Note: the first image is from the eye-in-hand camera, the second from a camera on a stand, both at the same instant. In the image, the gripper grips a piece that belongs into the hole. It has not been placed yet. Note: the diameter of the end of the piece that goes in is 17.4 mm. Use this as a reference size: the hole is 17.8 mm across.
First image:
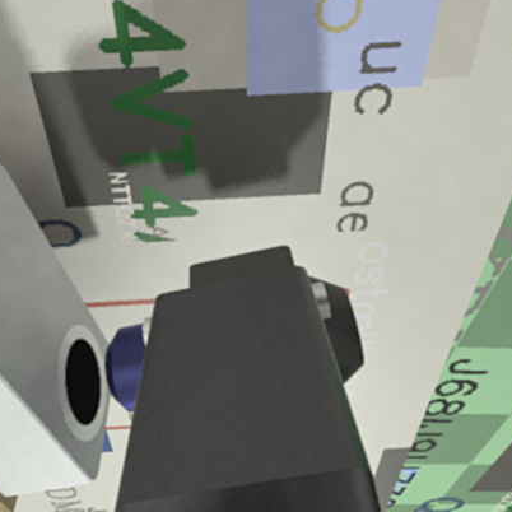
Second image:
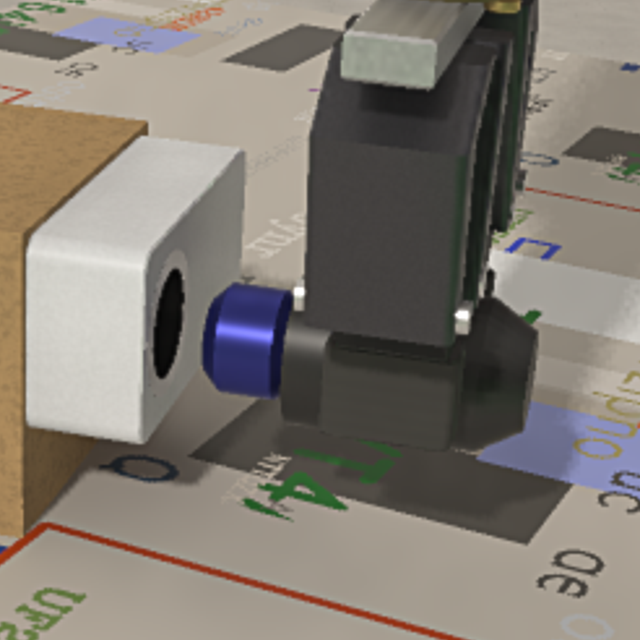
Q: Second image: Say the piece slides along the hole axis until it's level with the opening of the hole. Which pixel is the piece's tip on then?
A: x=168, y=328

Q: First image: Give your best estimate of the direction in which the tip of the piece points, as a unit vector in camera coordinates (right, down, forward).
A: [-0.97, 0.22, 0.10]

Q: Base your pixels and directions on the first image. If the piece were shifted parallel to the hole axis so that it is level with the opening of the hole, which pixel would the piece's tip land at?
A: x=84, y=376

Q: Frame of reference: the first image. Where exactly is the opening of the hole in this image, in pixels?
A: x=84, y=380

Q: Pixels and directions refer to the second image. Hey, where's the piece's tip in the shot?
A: x=211, y=335

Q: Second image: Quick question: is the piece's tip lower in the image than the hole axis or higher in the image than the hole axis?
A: lower

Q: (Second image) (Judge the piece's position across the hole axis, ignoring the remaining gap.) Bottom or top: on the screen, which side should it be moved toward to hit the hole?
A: top

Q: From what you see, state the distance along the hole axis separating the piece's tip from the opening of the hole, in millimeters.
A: 7.1 mm

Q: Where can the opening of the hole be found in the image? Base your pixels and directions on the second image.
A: x=168, y=323

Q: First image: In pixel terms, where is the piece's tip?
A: x=116, y=370

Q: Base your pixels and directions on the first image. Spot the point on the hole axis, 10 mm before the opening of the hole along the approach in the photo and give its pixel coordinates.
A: x=128, y=372

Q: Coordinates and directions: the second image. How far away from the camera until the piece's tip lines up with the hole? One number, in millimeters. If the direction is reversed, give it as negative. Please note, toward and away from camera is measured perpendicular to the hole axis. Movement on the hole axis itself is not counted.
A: -0.4

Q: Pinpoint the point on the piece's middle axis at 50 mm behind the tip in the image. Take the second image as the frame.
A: x=526, y=381

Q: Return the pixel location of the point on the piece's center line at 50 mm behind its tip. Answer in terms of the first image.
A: x=349, y=326

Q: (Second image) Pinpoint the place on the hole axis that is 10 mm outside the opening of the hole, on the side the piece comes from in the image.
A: x=229, y=332

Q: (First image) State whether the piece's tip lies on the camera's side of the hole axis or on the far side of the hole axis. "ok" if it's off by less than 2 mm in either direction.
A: ok
